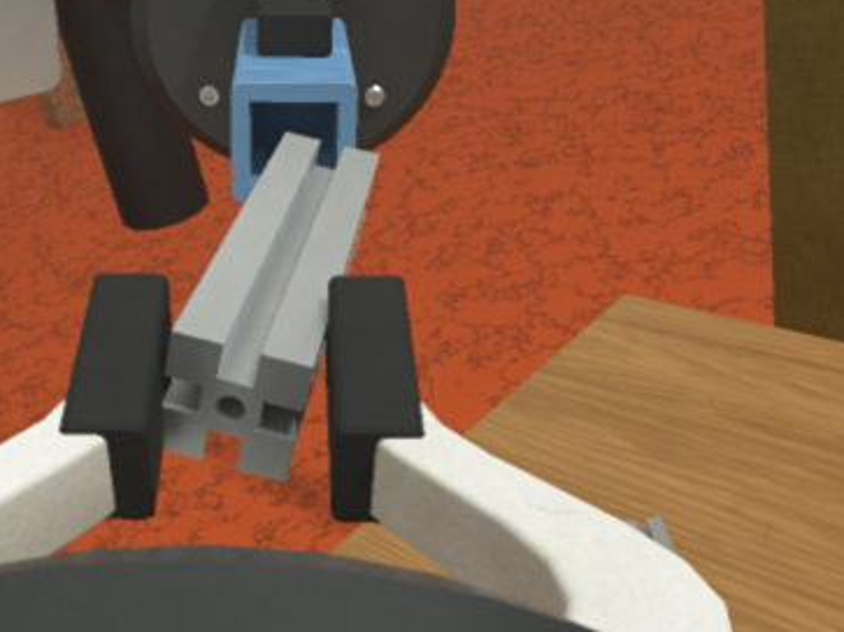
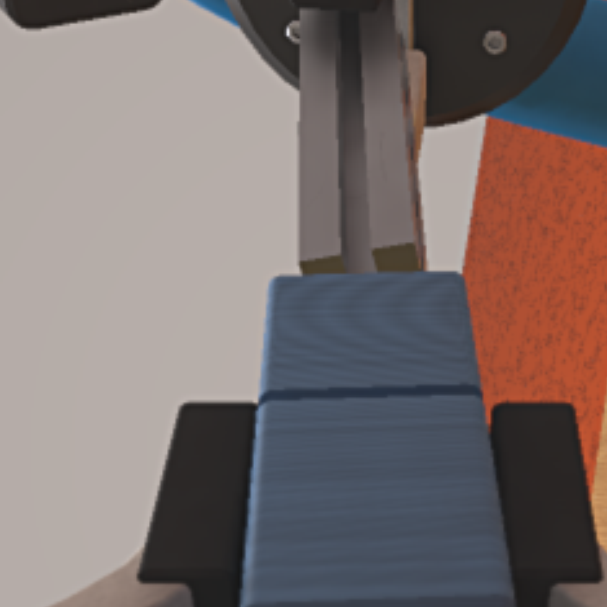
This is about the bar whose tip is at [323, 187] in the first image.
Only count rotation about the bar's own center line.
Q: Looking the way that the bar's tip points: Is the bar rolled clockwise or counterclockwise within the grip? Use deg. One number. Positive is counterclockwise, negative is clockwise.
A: -10
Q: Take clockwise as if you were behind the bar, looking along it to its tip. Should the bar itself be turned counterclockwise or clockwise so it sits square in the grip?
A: counterclockwise
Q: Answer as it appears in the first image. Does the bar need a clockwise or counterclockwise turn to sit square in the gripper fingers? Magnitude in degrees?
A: counterclockwise, 10 degrees
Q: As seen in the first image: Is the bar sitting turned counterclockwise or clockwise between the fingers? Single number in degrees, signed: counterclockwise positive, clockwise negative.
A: -10
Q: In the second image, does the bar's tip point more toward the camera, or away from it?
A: toward
